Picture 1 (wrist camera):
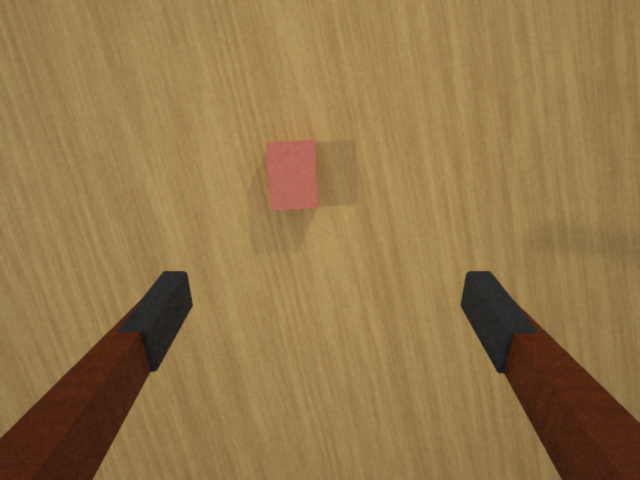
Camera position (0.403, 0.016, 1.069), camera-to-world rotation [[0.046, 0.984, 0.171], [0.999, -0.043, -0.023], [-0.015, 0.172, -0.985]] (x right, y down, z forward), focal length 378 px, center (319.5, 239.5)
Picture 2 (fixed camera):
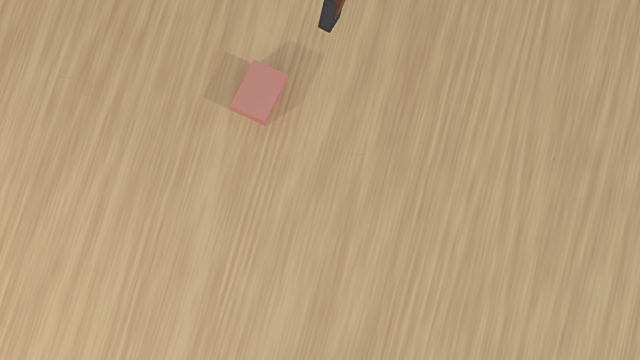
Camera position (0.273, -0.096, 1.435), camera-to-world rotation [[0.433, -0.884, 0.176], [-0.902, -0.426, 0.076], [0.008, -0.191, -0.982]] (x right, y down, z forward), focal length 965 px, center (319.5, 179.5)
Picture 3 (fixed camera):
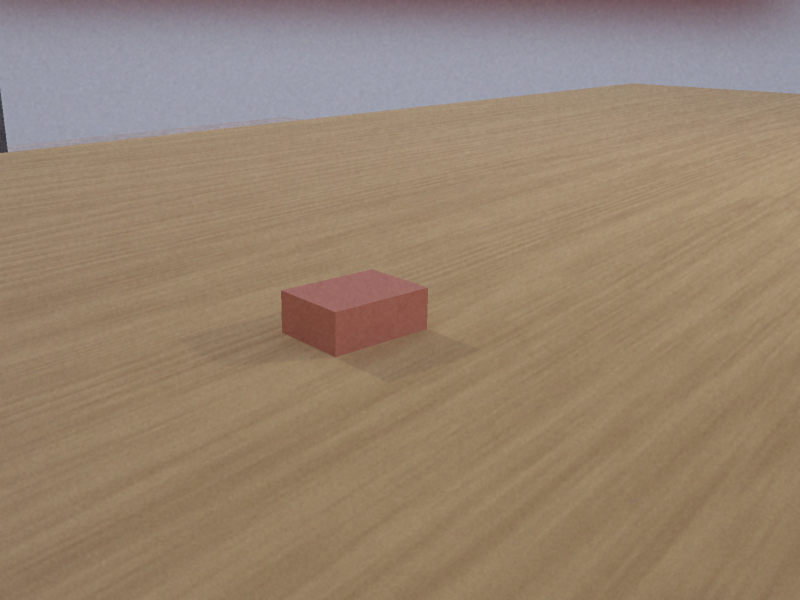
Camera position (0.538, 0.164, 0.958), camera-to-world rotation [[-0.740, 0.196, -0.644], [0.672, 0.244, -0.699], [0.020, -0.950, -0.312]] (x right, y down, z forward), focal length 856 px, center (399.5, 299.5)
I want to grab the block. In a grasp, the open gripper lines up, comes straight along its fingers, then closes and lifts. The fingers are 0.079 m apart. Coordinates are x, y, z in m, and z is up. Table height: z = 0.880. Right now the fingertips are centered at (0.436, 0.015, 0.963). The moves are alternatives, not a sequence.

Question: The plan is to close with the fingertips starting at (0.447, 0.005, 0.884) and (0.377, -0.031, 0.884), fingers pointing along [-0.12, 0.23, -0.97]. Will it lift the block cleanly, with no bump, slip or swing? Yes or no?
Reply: No

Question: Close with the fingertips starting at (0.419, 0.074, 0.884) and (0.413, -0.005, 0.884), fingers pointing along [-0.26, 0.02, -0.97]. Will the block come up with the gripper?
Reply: No

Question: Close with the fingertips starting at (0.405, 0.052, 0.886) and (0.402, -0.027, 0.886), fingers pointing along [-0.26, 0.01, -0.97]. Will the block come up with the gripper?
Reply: Yes.

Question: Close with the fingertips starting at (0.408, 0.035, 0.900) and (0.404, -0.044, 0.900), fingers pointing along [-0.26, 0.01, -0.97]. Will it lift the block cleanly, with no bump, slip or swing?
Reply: No.

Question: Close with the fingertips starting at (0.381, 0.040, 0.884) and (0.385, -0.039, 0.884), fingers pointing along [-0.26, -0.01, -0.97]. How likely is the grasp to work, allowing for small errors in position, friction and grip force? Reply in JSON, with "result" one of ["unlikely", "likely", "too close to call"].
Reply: {"result": "too close to call"}

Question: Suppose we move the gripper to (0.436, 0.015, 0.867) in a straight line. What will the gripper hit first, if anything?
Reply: The table
